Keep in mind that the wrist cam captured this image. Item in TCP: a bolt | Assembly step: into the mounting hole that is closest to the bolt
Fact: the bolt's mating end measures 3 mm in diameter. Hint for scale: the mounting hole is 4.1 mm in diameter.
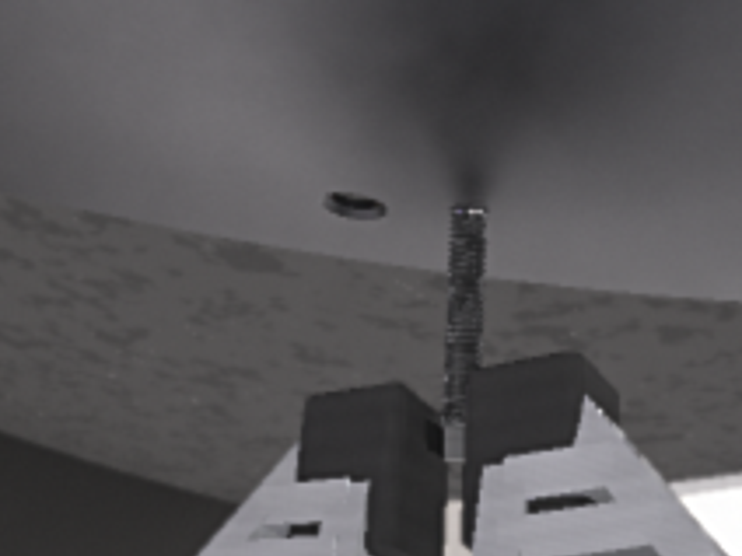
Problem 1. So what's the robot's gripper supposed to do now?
Tilt the bolt's rear end 5° to the left and 30° toward the viewer, pivoting on its tip. Move the bolt 8.8 mm to the left and 5.0 mm away from the viewer. Then push it straight in.
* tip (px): [469, 207]
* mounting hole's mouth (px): [354, 206]
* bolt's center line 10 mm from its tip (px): [464, 335]
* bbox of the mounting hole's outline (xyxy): [328, 195, 379, 216]
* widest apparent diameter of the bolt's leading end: 40 px
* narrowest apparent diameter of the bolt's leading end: 5 px
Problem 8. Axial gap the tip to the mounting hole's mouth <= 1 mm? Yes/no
yes
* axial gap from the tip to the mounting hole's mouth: 0.8 mm
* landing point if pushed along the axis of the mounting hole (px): [470, 197]
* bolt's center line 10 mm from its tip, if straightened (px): [456, 333]
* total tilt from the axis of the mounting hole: 31°
